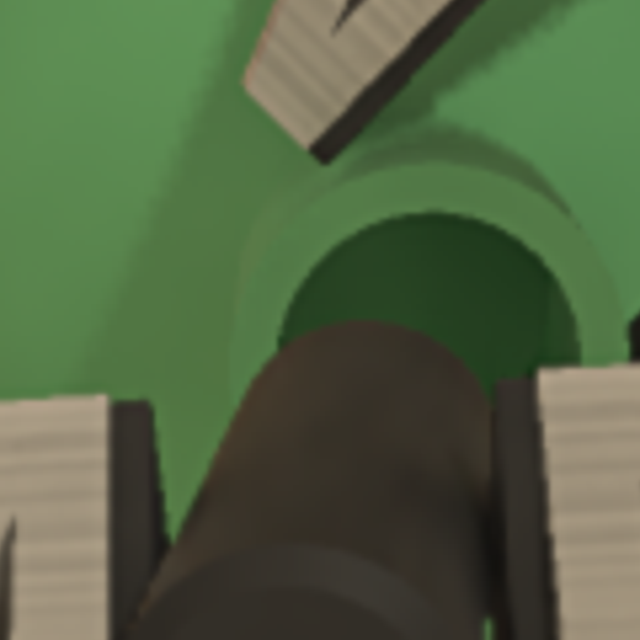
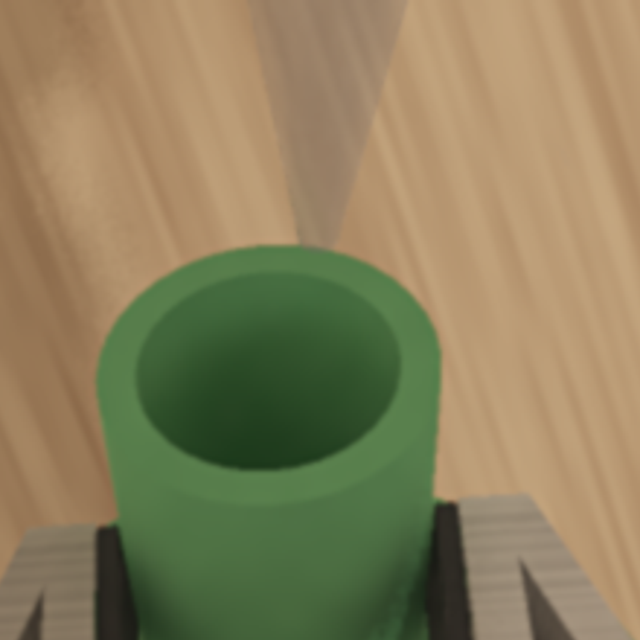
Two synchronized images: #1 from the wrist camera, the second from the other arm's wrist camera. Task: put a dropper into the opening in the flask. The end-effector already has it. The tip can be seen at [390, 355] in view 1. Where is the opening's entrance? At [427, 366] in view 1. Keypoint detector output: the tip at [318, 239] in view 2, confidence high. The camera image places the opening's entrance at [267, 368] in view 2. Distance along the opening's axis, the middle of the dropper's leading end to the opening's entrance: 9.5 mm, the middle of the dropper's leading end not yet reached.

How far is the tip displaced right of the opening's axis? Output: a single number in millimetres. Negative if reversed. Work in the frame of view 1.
-2.3
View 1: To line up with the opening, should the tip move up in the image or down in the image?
Down
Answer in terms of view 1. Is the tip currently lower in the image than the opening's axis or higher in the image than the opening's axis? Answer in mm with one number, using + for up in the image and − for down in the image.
2.1
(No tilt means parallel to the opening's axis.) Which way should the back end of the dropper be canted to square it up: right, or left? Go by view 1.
It should be canted right.
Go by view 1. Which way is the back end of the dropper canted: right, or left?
It's canted left.
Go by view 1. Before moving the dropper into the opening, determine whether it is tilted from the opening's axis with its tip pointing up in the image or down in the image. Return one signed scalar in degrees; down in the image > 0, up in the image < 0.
-1
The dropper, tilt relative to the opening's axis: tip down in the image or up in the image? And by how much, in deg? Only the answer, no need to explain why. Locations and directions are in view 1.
1° up
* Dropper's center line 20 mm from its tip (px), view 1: [367, 440]
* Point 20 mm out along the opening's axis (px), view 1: [445, 442]
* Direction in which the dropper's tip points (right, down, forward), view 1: [0.14, -0.35, 0.93]
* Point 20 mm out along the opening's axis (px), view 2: [251, 80]
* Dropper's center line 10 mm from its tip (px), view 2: [324, 74]
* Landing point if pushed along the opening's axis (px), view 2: [320, 364]
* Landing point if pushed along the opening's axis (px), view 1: [385, 324]
